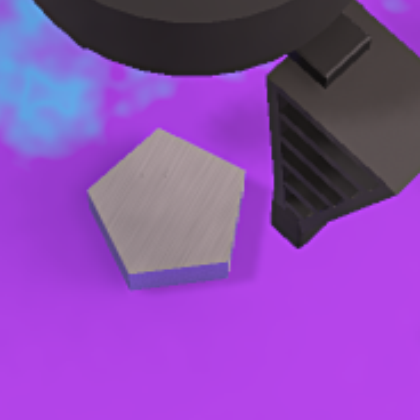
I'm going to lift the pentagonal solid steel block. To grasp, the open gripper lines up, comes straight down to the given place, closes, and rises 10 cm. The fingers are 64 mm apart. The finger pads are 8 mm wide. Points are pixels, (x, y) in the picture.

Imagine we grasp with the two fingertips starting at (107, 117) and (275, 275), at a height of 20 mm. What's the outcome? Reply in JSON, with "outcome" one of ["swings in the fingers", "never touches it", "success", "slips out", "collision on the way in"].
{"outcome": "never touches it"}
